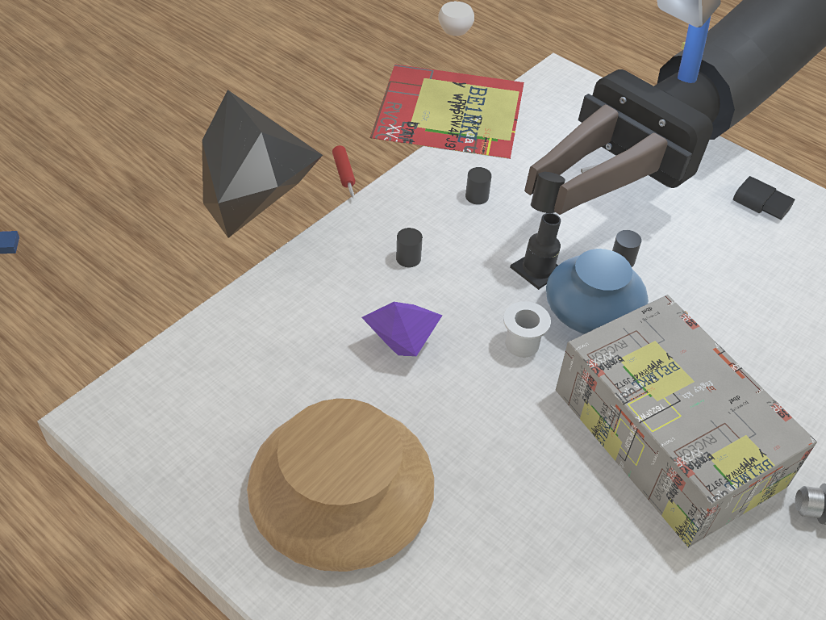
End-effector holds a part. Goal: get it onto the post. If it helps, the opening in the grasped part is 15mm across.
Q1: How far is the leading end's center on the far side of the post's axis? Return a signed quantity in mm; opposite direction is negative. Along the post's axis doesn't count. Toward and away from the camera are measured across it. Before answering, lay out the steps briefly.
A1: Leading end at [543, 207], post at [551, 218]
Gap along the axis ≈ 13.0 mm
Pushed straight on, it lands at [539, 222]
Its miss has a component of 6.5 px to the near side
Scale that way ≈ 0.93 px/mm
Offset = 6.5 / 0.93 = 7.0 mm
So: -7.0
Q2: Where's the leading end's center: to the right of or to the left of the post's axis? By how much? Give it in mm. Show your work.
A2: Leading end at [543, 207], post at [551, 218]
Gap along the axis ≈ 13.0 mm
Pushed straight on, it lands at [539, 222]
Its miss has a component of 10.5 px left
Scale that way ≈ 1.48 px/mm
Offset = 10.5 / 1.48 = 7.1 mm
So: 7.1 mm left
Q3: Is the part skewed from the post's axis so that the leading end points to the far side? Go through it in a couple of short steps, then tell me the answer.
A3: If it were straight, the part would be seen about 52° from end-on
It's seen about 70° from end-on
Its back end leans 70 - 52 = 18° to the far side, so its leading end points to the near side
So: no
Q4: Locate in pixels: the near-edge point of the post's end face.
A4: [549, 224]
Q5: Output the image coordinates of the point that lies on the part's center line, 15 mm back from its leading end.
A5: [549, 186]
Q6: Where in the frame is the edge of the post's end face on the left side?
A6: [541, 216]
